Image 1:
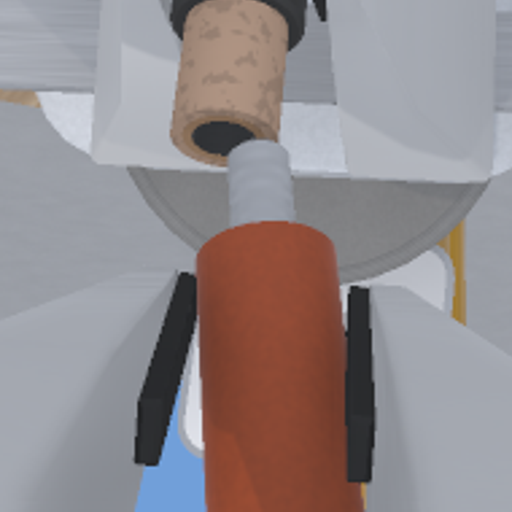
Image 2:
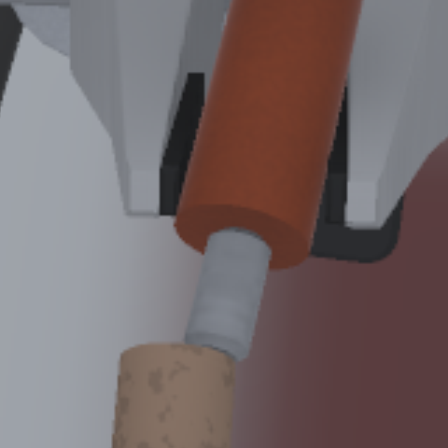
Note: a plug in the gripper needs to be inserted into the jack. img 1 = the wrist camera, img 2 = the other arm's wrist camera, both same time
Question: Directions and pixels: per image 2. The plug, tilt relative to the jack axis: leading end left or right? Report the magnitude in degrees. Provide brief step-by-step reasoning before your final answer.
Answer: Leading end at (214, 355)
30 mm back along its center line: (284, 53)
If it were straight, that would be at (236, 38)
The difference has a component of 49.9 px right
At about 11.07 px/mm, that's 49.9 / 11.07 = 4.5 mm
Its back end leans asin(4.5 / 30) = 9° that way, so its leading end points left
Answer: Left, 9°

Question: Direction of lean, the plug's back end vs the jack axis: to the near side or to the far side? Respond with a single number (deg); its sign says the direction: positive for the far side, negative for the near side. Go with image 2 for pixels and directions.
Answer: 3

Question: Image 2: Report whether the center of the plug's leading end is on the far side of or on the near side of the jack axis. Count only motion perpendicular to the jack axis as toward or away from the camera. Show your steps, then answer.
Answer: Leading end at (214, 355), jack at (177, 362)
Gap along the axis ≈ 0.5 mm
Pushed straight in, it lands at (213, 360)
Its miss has a component of 4.1 px to the near side
Scale that way ≈ 3.89 px/mm
Offset = 4.1 / 3.89 = 1.1 mm
Answer: Near side

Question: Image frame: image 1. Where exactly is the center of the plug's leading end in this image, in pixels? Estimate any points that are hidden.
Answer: (257, 150)

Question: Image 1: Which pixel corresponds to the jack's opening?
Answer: (224, 138)

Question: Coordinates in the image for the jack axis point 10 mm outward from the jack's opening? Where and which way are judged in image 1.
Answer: (212, 240)

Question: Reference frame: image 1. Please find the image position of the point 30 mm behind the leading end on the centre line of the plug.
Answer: (282, 478)

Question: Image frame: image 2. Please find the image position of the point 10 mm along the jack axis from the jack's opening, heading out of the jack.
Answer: (186, 250)

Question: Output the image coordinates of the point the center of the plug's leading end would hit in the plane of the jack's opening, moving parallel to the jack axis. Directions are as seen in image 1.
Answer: (258, 146)

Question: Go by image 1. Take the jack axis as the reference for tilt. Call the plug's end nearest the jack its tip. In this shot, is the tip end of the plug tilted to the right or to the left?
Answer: It's tilted to the left.

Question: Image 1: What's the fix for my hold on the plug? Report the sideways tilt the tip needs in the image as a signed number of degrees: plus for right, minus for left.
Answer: 8°

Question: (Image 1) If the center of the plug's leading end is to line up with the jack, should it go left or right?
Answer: Left

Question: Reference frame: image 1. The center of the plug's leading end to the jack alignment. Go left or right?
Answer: Left
